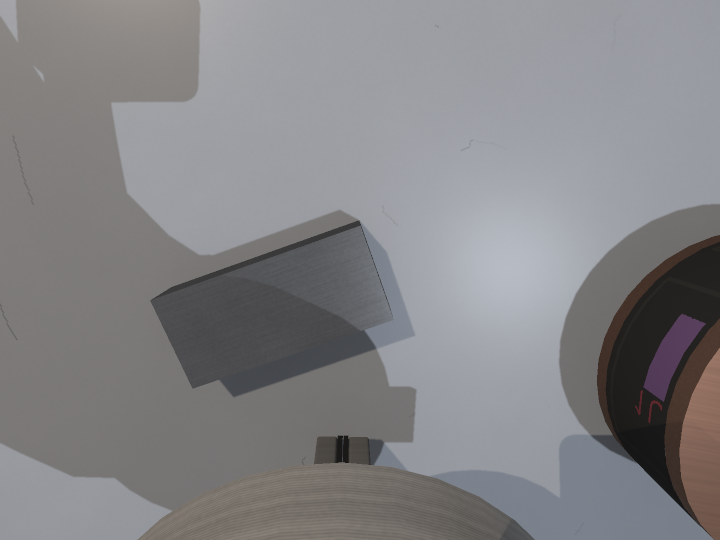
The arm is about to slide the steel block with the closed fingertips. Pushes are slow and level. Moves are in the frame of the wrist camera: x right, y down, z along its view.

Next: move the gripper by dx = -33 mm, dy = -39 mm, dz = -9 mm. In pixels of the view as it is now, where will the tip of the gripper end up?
(224, 333)

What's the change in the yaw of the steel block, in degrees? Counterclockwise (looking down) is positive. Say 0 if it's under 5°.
-32

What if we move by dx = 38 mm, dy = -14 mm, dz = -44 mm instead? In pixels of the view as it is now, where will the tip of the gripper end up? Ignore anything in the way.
(522, 477)

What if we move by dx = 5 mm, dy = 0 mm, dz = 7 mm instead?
(357, 444)

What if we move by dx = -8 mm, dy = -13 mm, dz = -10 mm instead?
(311, 426)

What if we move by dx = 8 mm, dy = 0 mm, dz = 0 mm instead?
(368, 456)
